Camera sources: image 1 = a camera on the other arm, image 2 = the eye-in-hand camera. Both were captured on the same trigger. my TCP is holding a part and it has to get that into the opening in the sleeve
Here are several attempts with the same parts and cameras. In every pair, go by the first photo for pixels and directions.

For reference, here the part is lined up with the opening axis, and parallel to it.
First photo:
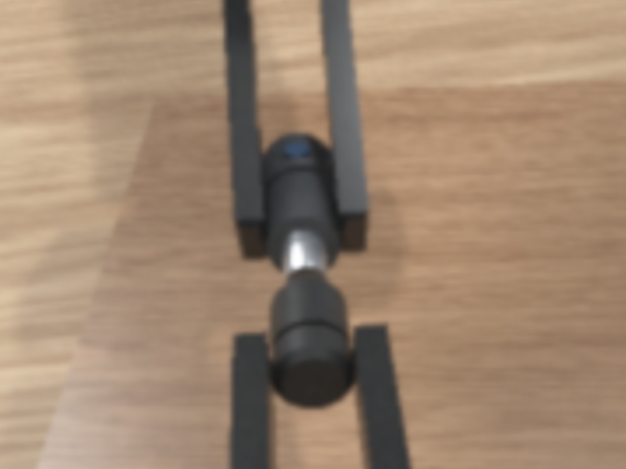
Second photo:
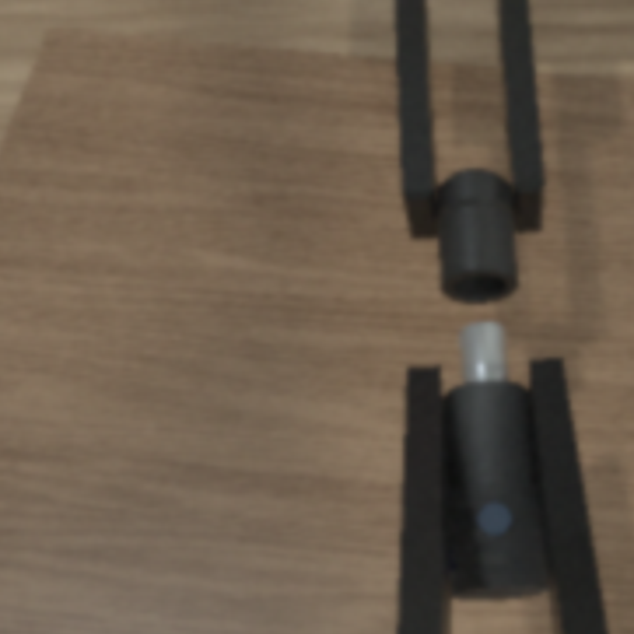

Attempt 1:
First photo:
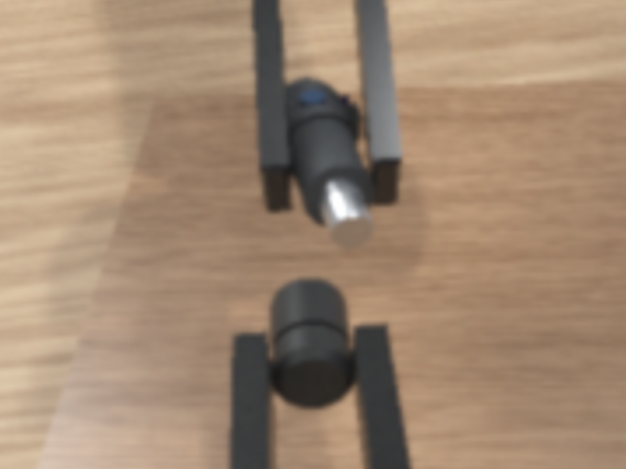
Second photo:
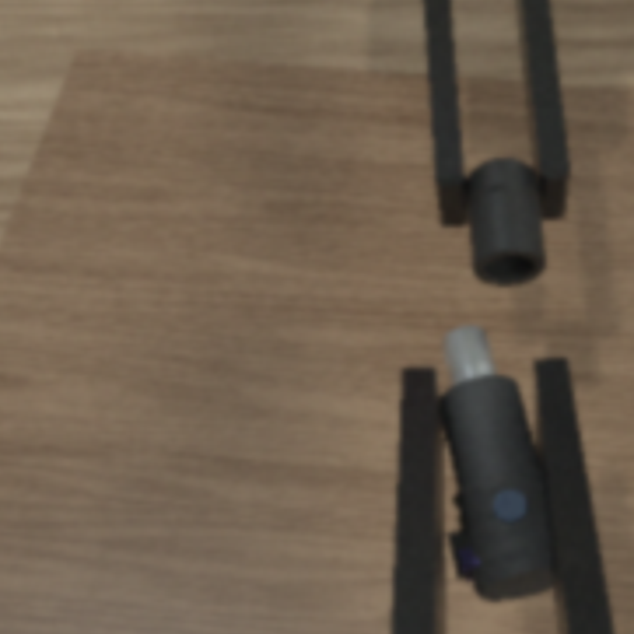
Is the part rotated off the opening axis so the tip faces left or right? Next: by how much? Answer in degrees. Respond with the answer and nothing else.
9 degrees right
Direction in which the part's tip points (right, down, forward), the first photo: [0.21, 0.71, -0.67]

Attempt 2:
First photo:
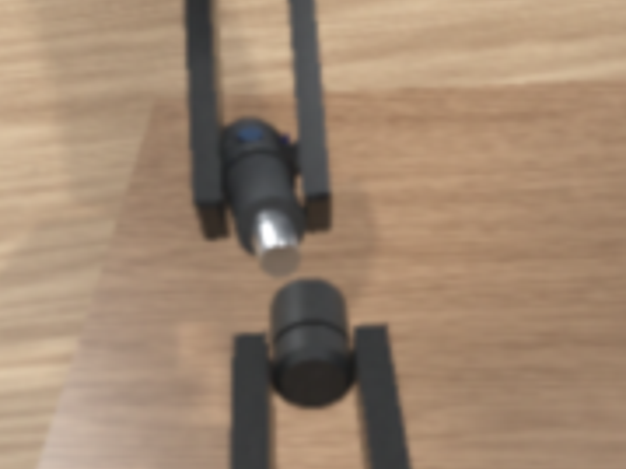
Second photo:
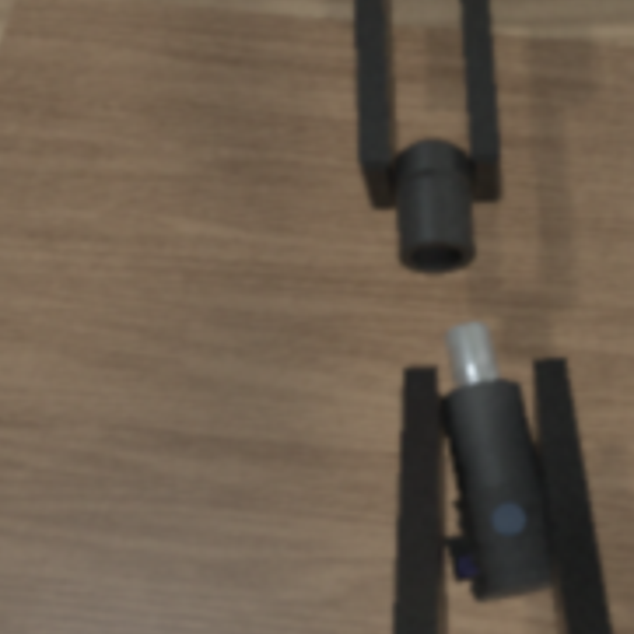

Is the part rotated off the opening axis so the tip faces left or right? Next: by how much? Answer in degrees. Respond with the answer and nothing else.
8 degrees right
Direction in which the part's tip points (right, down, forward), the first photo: [0.20, 0.66, -0.72]

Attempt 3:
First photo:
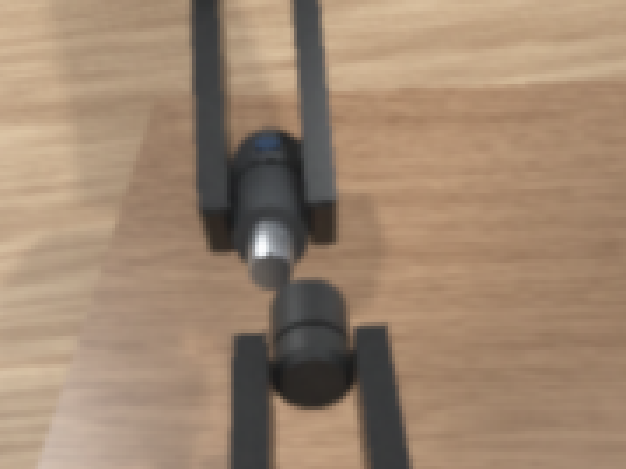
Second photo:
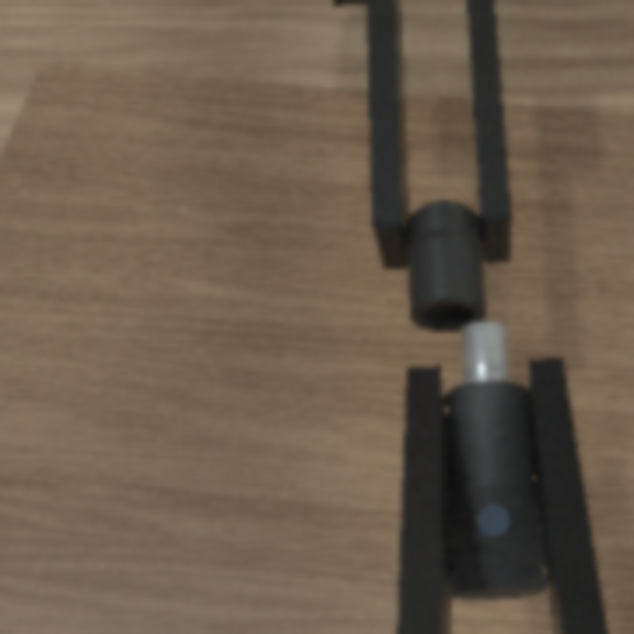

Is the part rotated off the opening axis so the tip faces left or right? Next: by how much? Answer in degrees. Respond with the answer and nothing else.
1 degree left
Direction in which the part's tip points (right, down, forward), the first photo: [0.05, 0.64, -0.77]

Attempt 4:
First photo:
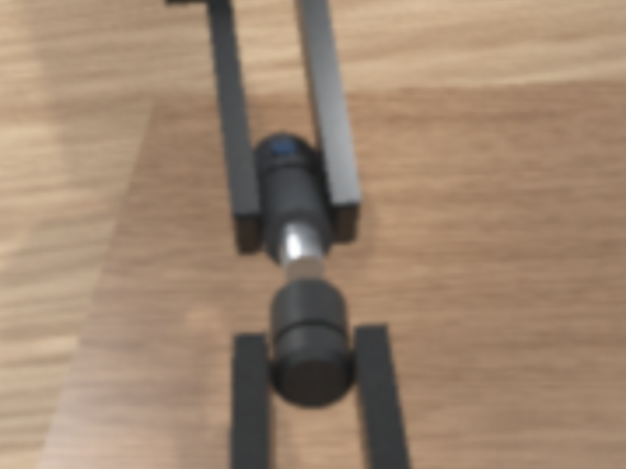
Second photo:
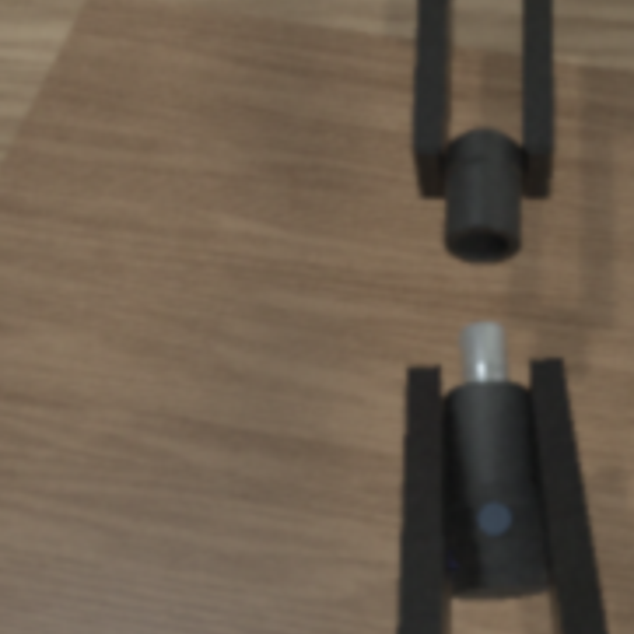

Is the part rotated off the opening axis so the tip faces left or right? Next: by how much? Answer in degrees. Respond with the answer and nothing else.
4 degrees right
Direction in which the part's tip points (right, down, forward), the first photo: [0.13, 0.65, -0.75]

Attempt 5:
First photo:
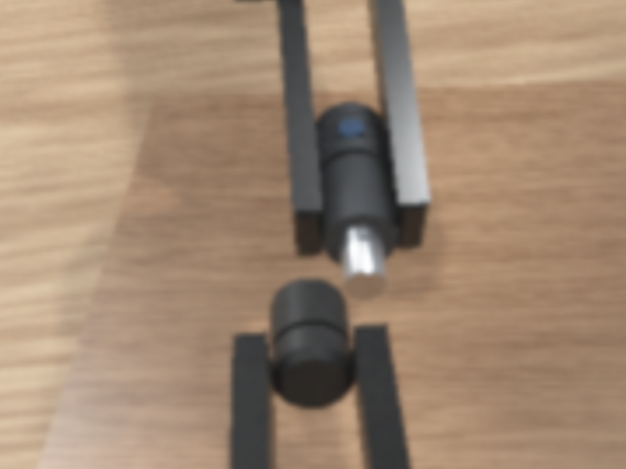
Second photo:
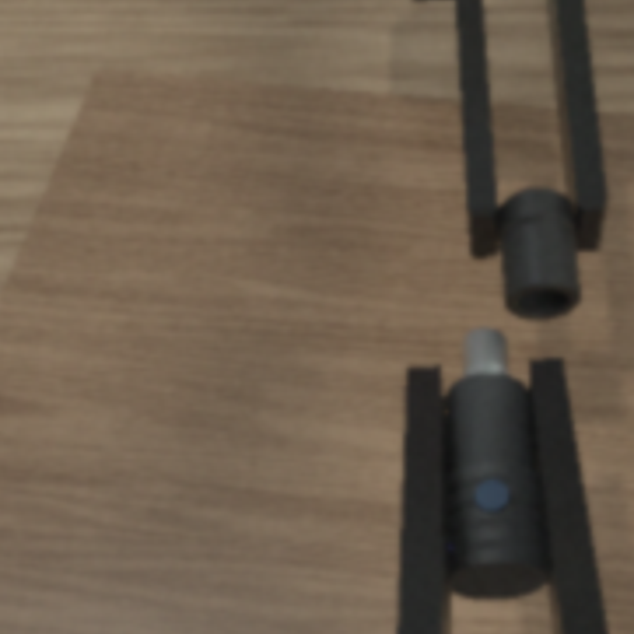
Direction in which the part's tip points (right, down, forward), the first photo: [0.06, 0.80, -0.60]
